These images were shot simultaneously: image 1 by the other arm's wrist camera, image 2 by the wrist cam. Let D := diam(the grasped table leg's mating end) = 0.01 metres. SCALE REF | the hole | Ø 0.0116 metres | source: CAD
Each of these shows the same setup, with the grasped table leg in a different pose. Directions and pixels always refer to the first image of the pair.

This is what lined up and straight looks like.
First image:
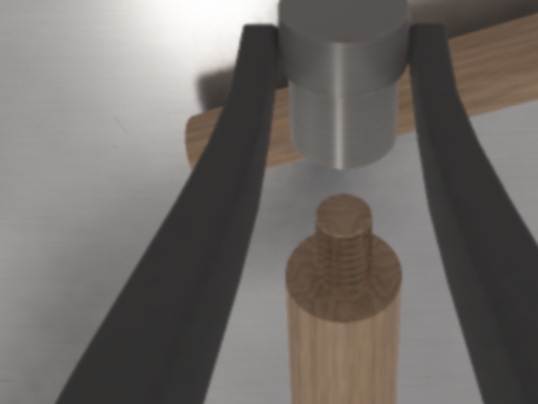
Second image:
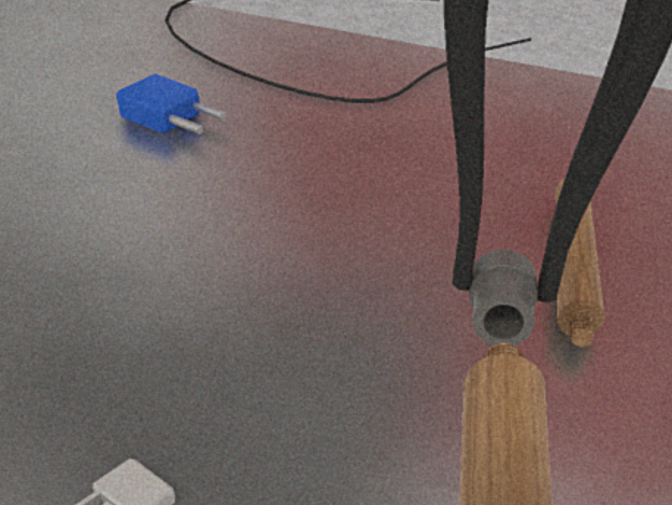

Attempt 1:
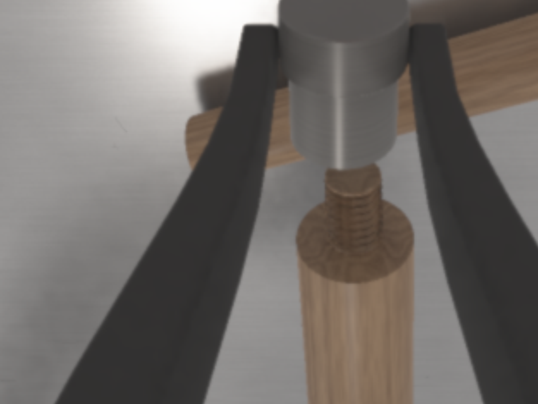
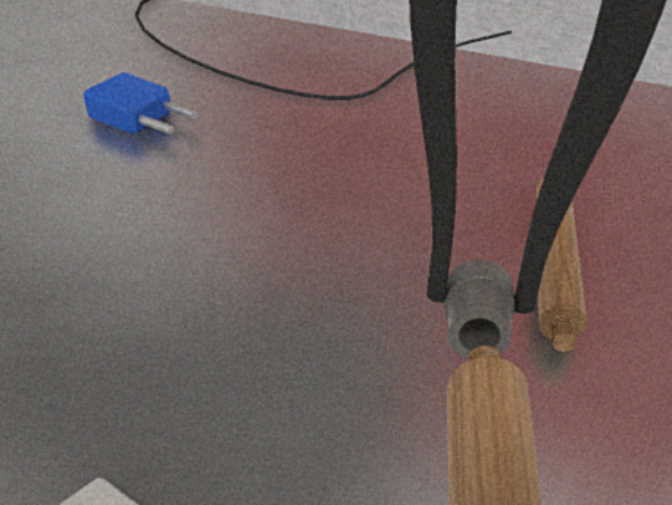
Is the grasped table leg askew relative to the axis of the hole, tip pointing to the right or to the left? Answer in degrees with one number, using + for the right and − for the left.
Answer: -2
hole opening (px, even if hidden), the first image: (343, 131)
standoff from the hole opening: 9.5 mm
